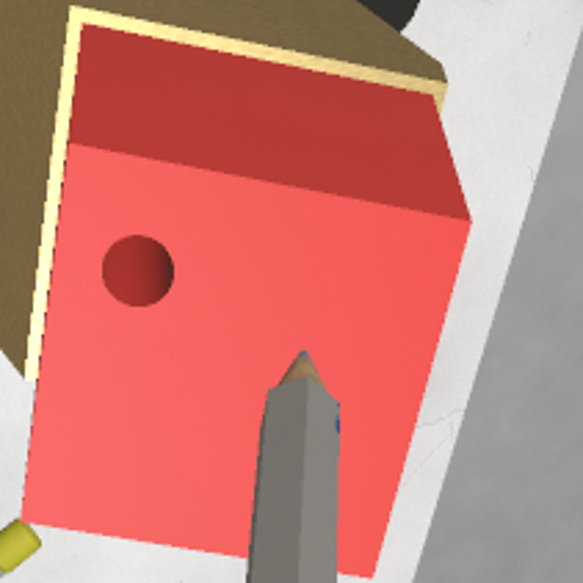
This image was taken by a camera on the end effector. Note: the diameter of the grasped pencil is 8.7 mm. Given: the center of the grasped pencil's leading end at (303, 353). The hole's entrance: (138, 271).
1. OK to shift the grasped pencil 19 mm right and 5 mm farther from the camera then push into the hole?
No. That move goes the wrong way. Tilt the grasped pencil's back end 4° right, pivoting on its leading end. Shift the grasped pencil 19 mm left and 5 mm farther from the camera. Then guide it straight in.
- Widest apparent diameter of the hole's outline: 73 px
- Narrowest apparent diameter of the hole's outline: 71 px
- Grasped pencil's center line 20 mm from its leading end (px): (298, 435)
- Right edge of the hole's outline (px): (174, 270)
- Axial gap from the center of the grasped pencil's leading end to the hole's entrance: 37 mm
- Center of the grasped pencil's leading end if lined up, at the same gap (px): (134, 407)
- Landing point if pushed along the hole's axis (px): (287, 222)
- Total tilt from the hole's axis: 5°
